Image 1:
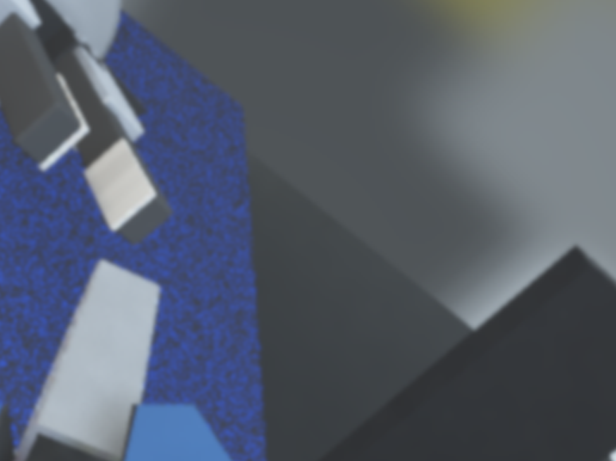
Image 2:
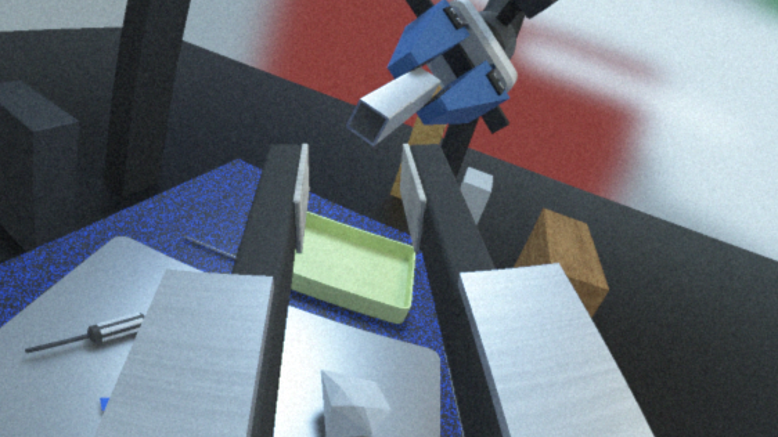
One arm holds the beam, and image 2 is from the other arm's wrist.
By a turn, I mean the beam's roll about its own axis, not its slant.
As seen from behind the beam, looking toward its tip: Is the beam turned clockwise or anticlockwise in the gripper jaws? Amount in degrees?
26 degrees clockwise

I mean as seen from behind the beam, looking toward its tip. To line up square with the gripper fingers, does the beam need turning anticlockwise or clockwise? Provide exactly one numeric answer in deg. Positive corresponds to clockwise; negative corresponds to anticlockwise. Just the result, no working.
-26
